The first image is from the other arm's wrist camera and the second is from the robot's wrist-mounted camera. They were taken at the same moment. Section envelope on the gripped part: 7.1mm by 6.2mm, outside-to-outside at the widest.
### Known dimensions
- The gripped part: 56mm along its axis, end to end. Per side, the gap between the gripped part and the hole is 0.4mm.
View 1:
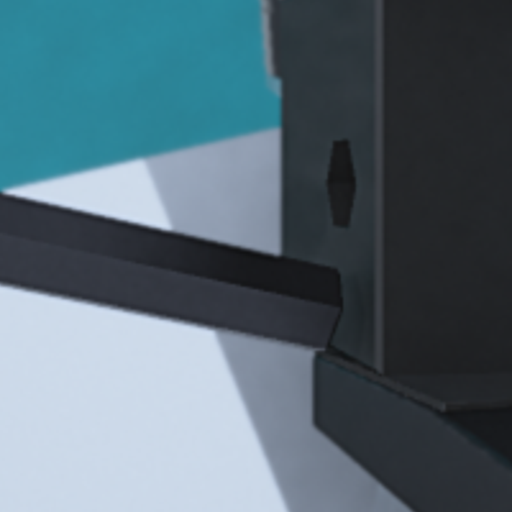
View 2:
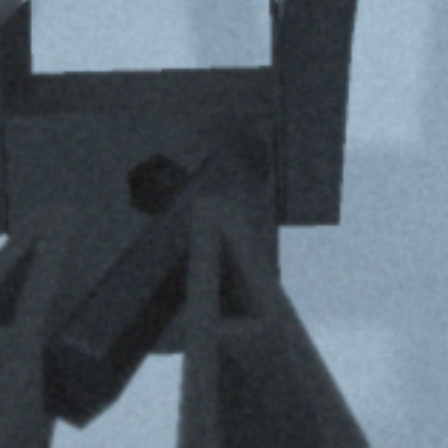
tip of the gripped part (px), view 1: [327, 311]
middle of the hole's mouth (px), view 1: [340, 183]
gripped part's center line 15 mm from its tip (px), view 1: [139, 269]
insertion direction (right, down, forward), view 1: [0.99, 0.00, 0.14]
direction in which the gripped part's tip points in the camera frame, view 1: [0.95, 0.23, 0.21]
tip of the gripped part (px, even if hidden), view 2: [242, 161]
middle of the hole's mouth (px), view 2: [158, 187]
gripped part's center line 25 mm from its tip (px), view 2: [183, 237]
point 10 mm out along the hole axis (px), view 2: [153, 223]
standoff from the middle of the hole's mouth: 2.2 mm
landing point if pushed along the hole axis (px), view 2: [242, 153]
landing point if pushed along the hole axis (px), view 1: [355, 310]
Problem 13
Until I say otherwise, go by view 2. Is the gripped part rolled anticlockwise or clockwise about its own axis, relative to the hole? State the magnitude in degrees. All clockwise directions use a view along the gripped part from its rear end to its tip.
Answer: 10.2° anticlockwise
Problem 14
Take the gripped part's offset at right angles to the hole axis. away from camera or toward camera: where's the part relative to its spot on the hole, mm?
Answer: toward camera, 4.4 mm
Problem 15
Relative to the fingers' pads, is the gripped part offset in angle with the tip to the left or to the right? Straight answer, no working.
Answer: right
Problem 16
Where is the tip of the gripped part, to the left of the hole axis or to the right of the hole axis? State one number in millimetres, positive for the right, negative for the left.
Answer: 9.2
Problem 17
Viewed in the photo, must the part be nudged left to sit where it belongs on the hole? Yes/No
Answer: Yes
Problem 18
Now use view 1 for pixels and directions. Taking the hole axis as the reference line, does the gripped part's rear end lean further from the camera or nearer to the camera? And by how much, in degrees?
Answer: 5.5° nearer
